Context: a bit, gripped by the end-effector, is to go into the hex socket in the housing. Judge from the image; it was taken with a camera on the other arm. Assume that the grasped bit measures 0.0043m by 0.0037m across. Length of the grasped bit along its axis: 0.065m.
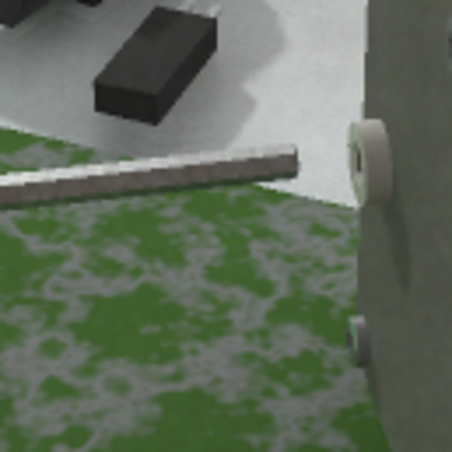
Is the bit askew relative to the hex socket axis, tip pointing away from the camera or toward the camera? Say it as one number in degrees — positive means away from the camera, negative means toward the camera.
0
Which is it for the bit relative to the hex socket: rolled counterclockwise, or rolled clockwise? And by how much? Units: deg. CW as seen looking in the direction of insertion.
Can't tell exactly from this view: probably between 6 degrees clockwise and 40 degrees counterclockwise. I'd look again from closer, or from another side.
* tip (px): [296, 160]
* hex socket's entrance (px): [357, 164]
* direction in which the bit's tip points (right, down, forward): [0.99, -0.11, 0.09]
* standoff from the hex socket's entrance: 7.3 mm
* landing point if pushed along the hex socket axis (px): [356, 154]
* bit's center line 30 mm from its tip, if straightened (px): [46, 188]
